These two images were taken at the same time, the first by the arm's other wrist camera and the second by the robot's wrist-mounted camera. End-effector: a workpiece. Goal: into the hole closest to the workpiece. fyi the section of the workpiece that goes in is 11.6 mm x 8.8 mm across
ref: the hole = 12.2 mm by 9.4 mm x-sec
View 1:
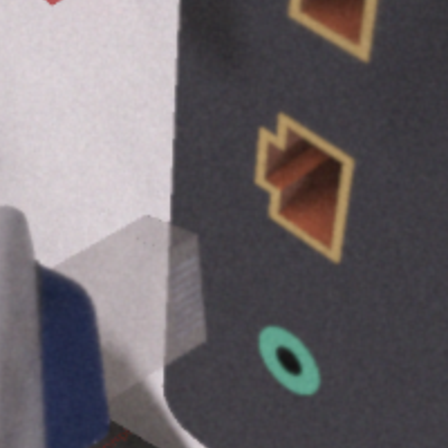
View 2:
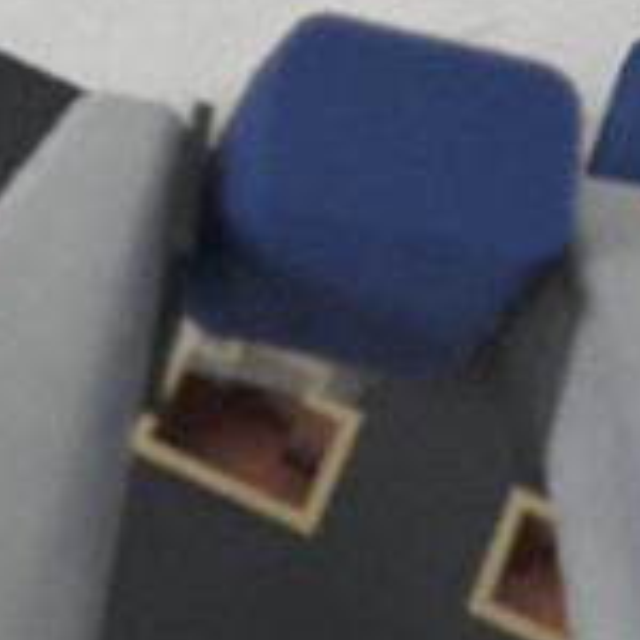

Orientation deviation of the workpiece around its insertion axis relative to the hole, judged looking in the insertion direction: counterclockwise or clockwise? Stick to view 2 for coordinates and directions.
counterclockwise

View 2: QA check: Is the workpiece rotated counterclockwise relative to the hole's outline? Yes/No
Yes

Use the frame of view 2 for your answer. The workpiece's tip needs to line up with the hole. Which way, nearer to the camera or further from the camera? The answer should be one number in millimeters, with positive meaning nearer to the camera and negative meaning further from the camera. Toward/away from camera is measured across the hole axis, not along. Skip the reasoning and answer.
0.9

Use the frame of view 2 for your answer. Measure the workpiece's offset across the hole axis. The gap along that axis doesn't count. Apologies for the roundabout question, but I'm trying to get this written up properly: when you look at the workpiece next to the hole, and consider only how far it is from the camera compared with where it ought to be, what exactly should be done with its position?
Move it closer to the camera

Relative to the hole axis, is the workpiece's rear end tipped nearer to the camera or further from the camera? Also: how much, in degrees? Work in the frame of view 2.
nearer, 0.8°
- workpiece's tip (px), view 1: (178, 276)
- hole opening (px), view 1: (309, 189)
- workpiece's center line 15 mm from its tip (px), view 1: (62, 344)
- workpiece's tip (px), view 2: (271, 336)
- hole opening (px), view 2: (246, 430)
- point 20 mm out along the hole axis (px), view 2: (276, 336)
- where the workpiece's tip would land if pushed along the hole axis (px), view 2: (245, 417)
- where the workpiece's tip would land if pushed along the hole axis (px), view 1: (303, 187)
